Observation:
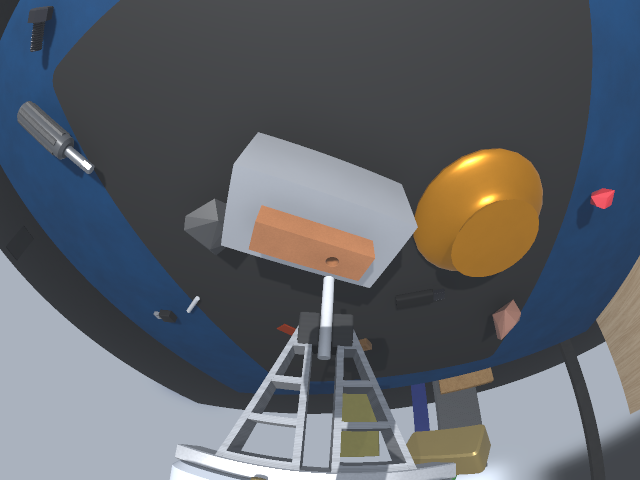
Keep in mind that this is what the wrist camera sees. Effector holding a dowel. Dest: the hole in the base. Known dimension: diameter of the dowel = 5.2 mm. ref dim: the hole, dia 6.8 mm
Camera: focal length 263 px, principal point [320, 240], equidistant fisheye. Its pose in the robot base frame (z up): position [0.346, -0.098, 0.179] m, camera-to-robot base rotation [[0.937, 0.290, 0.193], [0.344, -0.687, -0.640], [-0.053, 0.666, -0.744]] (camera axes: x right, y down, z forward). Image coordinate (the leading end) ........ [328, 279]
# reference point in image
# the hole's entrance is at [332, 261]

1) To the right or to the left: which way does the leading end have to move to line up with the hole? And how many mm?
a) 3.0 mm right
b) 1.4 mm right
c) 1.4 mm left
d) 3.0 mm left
b
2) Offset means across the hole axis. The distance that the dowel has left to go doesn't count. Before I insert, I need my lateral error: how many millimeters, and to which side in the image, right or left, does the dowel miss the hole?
1.4 mm, left
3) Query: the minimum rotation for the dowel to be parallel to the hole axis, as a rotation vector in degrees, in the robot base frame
[-4, 0, 0]
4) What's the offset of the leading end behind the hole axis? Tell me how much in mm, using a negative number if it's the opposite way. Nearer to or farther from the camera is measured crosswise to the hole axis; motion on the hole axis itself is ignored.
+1.8
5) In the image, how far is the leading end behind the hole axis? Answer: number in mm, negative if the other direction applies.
+1.8
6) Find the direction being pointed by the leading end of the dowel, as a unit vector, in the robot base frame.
[-0.01, 0.07, -1.00]
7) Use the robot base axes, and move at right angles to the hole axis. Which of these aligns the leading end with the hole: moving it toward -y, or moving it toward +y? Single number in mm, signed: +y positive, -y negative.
+2.2
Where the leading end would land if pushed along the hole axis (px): [329, 264]
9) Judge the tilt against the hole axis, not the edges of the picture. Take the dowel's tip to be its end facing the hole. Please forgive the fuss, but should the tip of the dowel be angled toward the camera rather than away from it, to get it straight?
No
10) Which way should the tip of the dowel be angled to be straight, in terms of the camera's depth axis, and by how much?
Away from the camera, 3.7°
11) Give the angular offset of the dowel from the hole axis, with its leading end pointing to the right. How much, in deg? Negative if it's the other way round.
+1.0
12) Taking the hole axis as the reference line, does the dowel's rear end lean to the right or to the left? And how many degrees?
Left, 1.0°
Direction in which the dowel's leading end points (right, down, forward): [0.07, -0.71, 0.70]
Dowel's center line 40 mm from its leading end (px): [323, 357]
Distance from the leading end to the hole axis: 2.3 mm
